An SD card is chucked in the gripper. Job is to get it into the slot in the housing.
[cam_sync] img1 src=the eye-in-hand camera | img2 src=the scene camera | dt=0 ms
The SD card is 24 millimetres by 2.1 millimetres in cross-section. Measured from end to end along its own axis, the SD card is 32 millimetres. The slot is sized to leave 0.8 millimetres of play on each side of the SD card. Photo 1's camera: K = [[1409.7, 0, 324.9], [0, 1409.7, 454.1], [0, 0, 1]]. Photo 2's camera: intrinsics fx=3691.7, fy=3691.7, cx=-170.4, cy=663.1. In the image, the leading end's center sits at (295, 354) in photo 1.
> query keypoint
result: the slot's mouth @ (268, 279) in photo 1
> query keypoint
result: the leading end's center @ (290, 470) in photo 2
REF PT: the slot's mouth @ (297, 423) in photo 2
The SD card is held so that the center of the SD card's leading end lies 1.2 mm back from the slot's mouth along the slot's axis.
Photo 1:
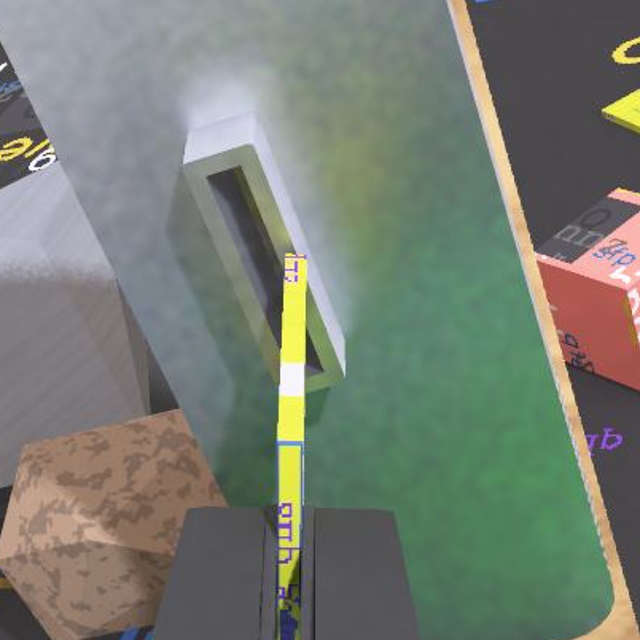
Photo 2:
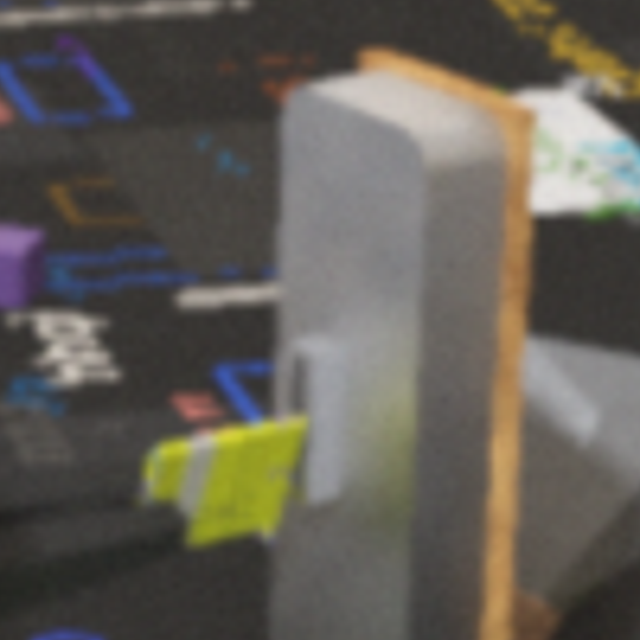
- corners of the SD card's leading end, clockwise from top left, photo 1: (285, 253), (306, 253), (304, 446), (285, 446)
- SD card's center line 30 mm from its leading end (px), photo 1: (289, 540)
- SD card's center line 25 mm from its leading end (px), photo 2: (175, 496)
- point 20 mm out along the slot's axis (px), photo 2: (205, 446)
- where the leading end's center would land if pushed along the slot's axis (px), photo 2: (295, 468)
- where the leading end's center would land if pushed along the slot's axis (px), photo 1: (295, 348)

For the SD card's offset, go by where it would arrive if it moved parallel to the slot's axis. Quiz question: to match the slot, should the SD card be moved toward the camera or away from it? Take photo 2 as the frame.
Toward it

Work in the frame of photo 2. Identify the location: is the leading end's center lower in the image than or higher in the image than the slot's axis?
lower

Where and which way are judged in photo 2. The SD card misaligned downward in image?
Yes

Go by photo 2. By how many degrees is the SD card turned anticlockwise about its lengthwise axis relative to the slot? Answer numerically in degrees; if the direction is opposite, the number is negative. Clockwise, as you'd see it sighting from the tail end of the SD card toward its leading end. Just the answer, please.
-20
